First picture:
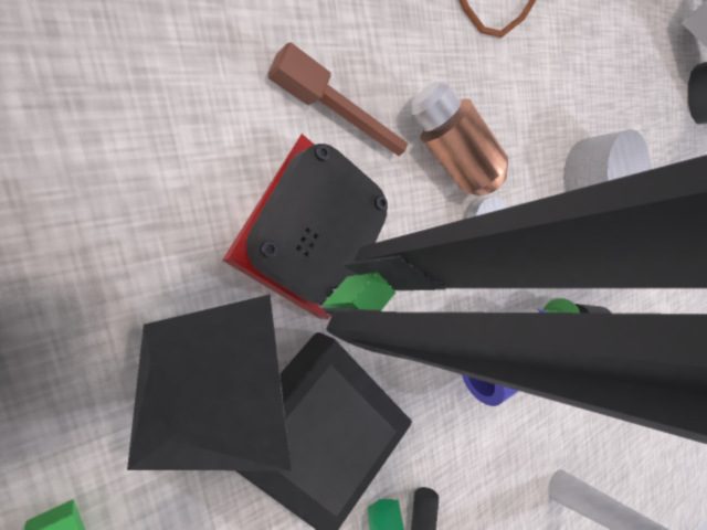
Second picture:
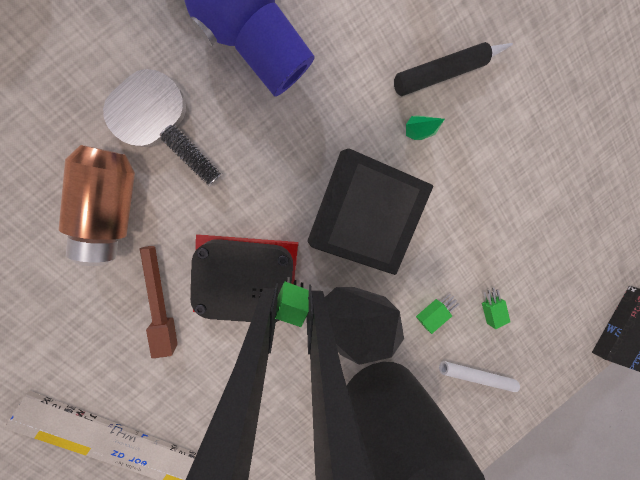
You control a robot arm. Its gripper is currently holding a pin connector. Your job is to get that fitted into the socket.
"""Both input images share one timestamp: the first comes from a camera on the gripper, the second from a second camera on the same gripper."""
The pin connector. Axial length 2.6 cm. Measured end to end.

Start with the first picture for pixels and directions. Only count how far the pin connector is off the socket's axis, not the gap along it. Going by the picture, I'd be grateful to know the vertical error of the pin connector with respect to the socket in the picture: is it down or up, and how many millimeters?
Down, 20 mm
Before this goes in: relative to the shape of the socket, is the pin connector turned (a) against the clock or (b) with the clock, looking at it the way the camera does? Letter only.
b
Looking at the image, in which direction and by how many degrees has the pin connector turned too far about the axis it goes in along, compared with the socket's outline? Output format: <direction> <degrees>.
clockwise 17
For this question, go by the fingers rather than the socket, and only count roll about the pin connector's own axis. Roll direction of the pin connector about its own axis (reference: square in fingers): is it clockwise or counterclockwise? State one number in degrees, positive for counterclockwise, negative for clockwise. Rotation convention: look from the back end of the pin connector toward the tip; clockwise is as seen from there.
-19
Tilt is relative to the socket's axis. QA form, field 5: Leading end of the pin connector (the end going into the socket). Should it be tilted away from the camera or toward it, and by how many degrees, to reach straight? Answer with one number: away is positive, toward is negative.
-6°
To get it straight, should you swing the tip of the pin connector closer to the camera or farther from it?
closer
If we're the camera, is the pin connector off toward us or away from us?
away from us
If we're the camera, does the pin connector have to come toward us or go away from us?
toward us
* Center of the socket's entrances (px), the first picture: (307, 242)
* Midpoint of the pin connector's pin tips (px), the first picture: (331, 301)
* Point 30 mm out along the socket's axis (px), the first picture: (359, 233)
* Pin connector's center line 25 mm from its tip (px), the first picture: (372, 297)
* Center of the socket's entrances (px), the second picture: (261, 293)
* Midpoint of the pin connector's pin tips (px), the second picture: (293, 283)
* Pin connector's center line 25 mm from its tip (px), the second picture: (291, 313)
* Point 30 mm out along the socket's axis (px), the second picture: (252, 321)
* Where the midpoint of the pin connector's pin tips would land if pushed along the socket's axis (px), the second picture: (294, 275)
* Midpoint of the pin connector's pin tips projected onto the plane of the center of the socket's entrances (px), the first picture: (312, 300)
